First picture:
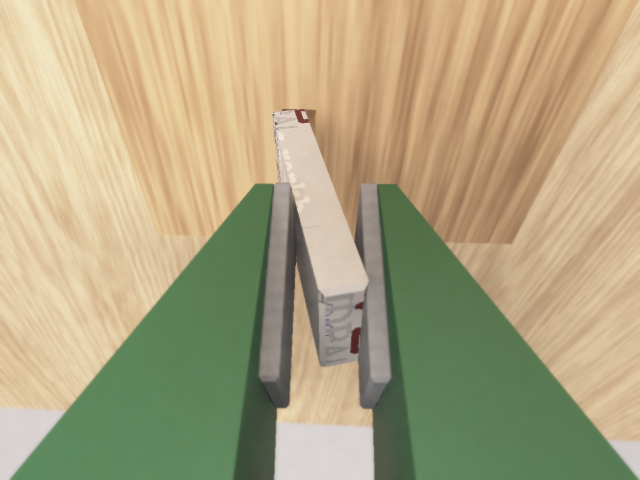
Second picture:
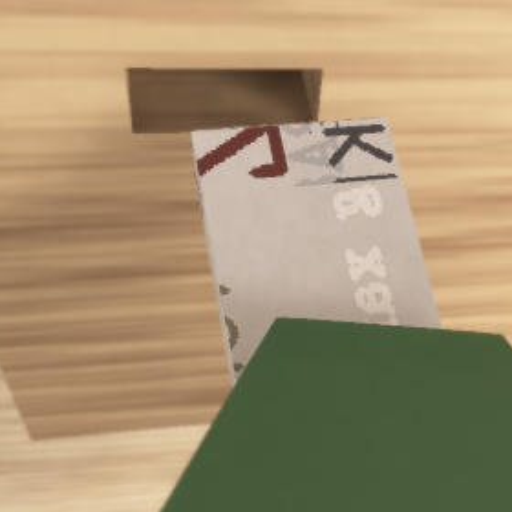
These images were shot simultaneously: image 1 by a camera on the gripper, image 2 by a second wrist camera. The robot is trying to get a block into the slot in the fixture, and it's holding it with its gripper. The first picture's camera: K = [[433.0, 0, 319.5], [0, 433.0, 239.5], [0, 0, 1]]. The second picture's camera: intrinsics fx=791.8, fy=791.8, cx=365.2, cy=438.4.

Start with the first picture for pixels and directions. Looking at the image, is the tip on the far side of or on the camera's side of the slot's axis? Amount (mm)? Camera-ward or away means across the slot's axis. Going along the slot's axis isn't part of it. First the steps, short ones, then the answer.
The first picture: tip at x=290, y=148, slot at x=299, y=146
The second picture: tip at x=287, y=141, slot at x=226, y=101
Let g be the gap along the axis, d the offset away from the first picture's camera, and s the offset to the right in the first picture
s ≈ -1.8 mm
In the first picture it looks 0.6 mm out along the axis: 0.57 g + 0.82 d + 0.01 s = 0.6
In the second picture it looks 3.9 mm out along the axis: 0.59 g - 0.18 d + 0.78 s = 3.9
Solving: g = 7.6 mm, d = -4.5 mm
Final answer: 4.5 mm to the camera's side
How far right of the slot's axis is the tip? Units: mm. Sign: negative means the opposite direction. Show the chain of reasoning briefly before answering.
Tip at x=290, y=148, slot at x=299, y=146
Gap along the axis ≈ 7.5 mm
Pushed straight in, it lands at x=292, y=127
Its miss has a component of 8.4 px left
Scale that way ≈ 4.68 px/mm
Offset = 8.4 / 4.68 = 1.8 mm
Final answer: -1.8
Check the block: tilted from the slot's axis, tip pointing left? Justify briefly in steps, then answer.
Tip at x=290, y=148
30 mm back along its center line: x=321, y=255
If it were straight, that would be at x=278, y=264
The difference has a component of 41.3 px right
At about 6.64 px/mm, that's 41.3 / 6.64 = 6.2 mm
Its rear end leans asin(6.2 / 30) = 12° that way, so its tip points left
Final answer: yes
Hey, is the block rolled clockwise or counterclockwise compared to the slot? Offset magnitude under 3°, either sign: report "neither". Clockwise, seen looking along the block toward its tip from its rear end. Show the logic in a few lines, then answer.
Across its tip, its midline runs from x=278, y=150 to x=301, y=147
Matched to the slot, that would run from x=278, y=149 to x=301, y=147
So it's rolled about 2° counterclockwise
Final answer: neither
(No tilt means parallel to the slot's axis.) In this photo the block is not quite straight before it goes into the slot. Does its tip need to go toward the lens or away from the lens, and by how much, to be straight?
Toward the lens, 4°
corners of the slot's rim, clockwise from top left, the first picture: x=281, y=108, x=315, y=109, x=314, y=179, x=284, y=178
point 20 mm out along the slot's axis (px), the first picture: x=294, y=208
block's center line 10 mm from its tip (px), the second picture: x=308, y=236
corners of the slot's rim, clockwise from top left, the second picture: x=123, y=67, x=323, y=68, x=316, y=131, x=132, y=133
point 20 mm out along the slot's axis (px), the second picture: x=253, y=256
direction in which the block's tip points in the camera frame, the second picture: [-0.21, -0.93, 0.29]
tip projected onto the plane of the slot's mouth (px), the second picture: x=276, y=88
